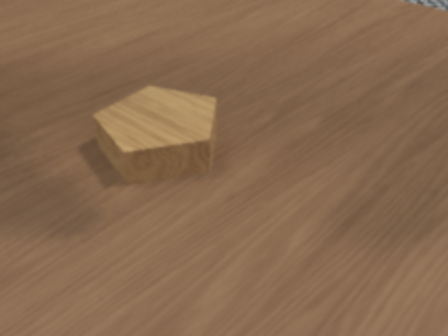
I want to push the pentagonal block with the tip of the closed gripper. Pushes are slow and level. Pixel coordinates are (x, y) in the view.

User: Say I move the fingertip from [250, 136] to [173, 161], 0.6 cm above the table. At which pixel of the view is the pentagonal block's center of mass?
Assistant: [160, 132]

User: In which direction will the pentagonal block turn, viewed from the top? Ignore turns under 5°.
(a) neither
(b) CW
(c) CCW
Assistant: b
